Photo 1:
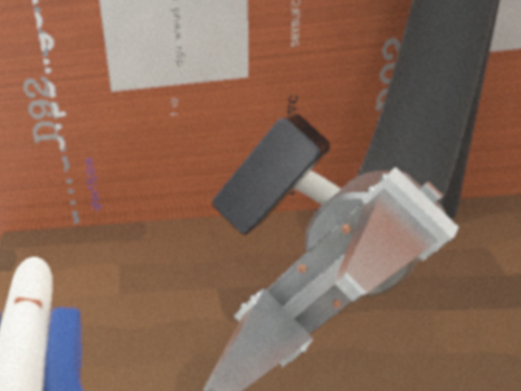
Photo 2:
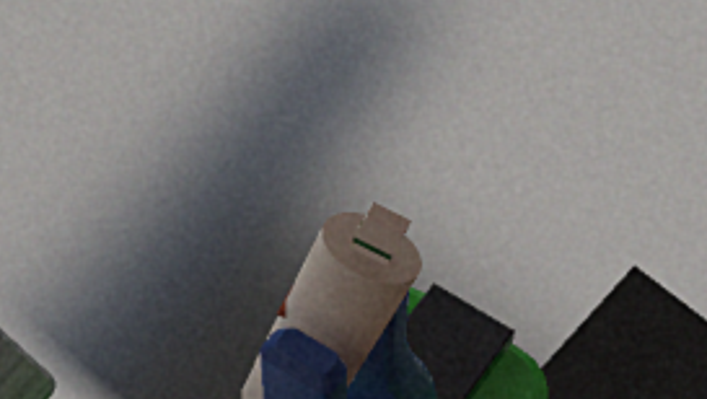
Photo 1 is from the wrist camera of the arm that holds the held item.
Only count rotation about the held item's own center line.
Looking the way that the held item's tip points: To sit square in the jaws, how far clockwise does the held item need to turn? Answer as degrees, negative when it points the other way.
-11
